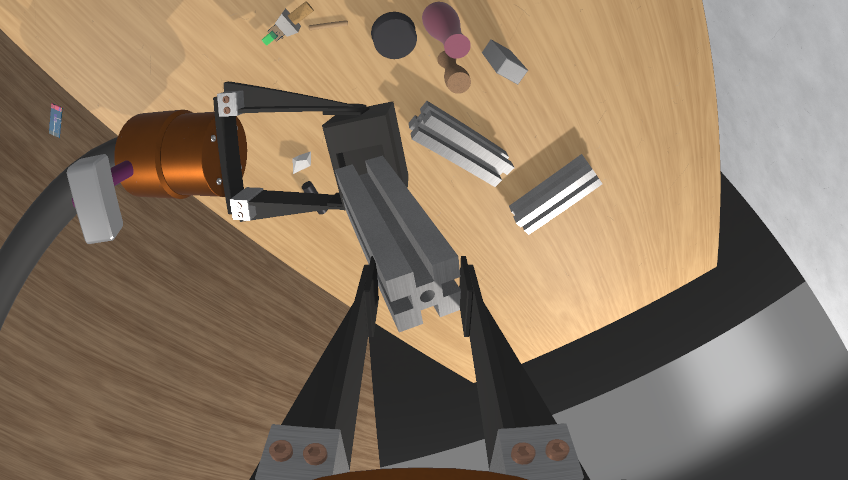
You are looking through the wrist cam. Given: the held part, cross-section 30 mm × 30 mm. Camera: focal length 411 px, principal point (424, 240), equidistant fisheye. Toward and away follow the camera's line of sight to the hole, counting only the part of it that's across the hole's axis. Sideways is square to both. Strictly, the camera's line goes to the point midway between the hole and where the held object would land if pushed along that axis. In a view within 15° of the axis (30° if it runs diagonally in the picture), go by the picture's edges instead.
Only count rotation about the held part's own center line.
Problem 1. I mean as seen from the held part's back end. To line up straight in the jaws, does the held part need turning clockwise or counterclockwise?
clockwise
